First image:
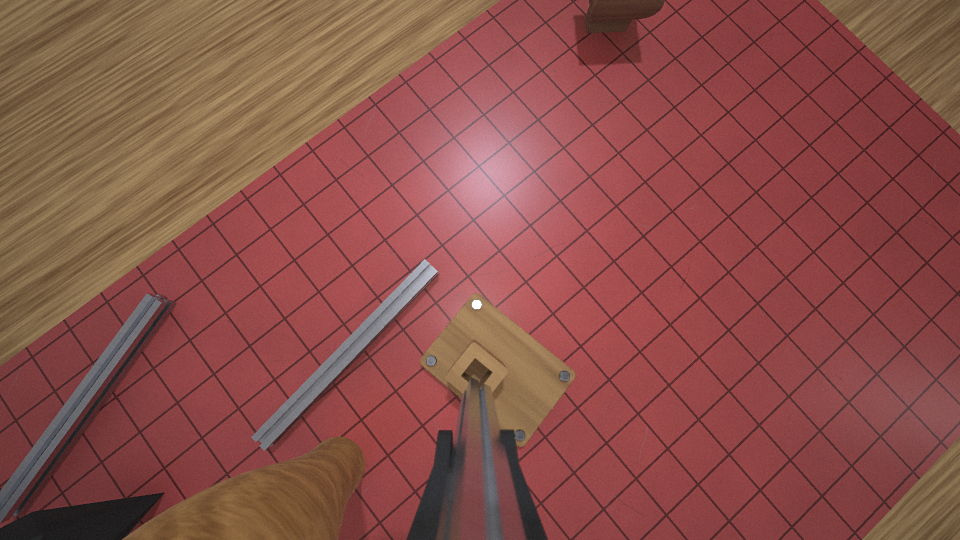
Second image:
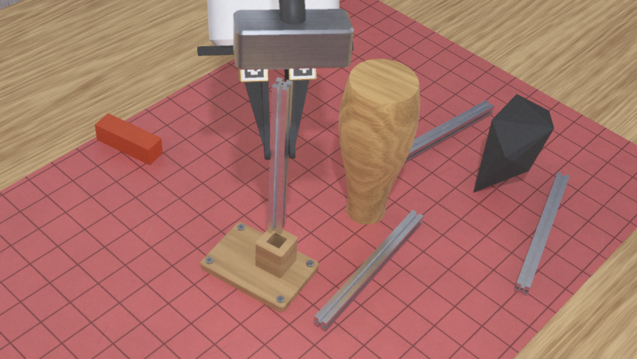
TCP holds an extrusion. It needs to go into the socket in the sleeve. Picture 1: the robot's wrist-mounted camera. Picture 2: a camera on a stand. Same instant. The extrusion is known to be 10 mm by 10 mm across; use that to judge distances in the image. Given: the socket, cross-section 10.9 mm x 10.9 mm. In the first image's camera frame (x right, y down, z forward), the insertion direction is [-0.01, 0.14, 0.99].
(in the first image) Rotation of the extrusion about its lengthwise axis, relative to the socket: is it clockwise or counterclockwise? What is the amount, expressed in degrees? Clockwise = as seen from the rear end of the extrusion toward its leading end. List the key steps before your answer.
Across its leading end, its midline runs from x=466, y=387 to x=486, y=397
Matched to the socket, that would run from x=467, y=384 to x=484, y=399
So it's rolled about 13° counterclockwise
Answer: Counterclockwise, 13°

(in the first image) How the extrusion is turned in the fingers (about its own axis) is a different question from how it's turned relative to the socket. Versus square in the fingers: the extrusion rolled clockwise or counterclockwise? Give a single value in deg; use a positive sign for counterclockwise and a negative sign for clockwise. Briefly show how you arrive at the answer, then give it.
Across its leading end, its midline runs from x=466, y=387 to x=486, y=397
Square in the fingers, that would run from x=465, y=392 to x=487, y=391
So it's rolled about 26° clockwise
Answer: -26

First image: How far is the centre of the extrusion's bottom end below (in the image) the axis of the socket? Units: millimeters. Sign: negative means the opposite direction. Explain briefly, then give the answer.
Leading end at x=476, y=392, socket at x=476, y=374
Gap along the axis ≈ 7.3 mm
Pushed straight in, it lands at x=476, y=388
Its miss has a component of 14.8 px down in the image
Scale that way ≈ 2.17 px/mm
Offset = 14.8 / 2.17 = 6.8 mm
Answer: 6.8
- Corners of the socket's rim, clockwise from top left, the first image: x=475, y=357, x=492, y=372, x=478, y=390, x=460, y=376
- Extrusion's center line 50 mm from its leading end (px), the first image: x=476, y=423
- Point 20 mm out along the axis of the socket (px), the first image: x=476, y=381
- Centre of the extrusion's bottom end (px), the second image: x=276, y=226
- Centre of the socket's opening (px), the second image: x=276, y=240
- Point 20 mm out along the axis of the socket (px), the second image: x=277, y=221
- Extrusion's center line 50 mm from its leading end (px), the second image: x=278, y=176
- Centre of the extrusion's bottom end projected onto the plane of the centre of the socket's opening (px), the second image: x=276, y=233

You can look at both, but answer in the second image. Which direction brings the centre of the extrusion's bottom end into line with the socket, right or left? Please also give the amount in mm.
Right, 0.5 mm
